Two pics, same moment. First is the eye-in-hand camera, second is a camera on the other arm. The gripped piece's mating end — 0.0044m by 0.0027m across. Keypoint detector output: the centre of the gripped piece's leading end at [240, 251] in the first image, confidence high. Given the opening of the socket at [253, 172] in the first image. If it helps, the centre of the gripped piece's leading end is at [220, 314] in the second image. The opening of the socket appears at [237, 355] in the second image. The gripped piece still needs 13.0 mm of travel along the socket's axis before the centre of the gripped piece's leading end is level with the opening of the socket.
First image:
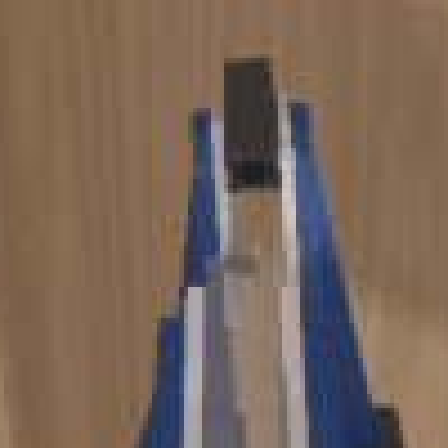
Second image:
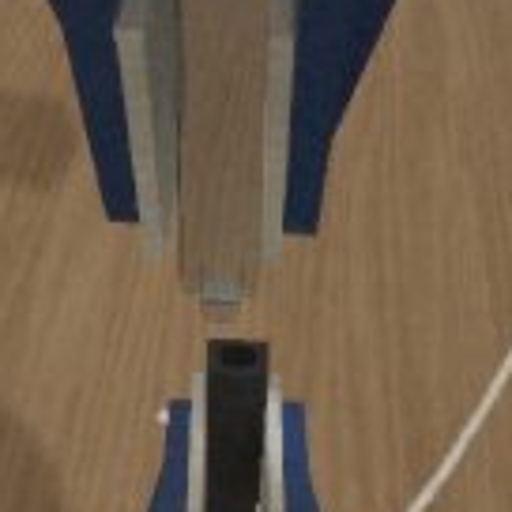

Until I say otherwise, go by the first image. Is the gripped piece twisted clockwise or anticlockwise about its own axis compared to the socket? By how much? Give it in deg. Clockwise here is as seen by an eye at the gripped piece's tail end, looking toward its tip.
Can't tell exactly from this view: probably between 28° clockwise and 3° anticlockwise. I'd look again from closer, or from another side.

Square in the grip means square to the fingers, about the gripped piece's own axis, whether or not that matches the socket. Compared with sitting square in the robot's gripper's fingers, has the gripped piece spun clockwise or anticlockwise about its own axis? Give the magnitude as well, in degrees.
Hard to tell from this view: somewhere between 23° clockwise and 9° anticlockwise. I'd look again from closer, or from another side.

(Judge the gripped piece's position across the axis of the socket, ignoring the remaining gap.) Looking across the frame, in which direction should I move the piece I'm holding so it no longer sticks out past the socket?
To the right.

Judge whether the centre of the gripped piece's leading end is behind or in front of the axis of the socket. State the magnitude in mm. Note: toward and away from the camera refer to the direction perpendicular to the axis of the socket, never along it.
behind, 5.0 mm

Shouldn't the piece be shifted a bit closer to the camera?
Yes

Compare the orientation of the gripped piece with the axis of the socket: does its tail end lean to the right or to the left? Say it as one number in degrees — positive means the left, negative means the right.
0

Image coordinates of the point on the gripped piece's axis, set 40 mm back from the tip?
[244, 439]

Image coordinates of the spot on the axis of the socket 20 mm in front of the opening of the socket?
[256, 240]

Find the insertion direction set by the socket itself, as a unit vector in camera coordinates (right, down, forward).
[0.00, -0.48, 0.88]

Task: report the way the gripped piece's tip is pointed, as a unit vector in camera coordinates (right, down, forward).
[0.00, -0.48, 0.88]

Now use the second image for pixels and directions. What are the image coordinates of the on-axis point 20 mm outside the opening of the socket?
[242, 235]

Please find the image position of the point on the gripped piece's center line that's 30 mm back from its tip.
[224, 86]

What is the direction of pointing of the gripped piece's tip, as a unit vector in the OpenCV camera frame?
[-0.01, 0.64, 0.77]

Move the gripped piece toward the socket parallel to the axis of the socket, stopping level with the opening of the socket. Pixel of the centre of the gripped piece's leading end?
[218, 387]

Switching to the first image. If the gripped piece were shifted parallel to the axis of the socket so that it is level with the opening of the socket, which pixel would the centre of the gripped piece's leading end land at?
[239, 206]
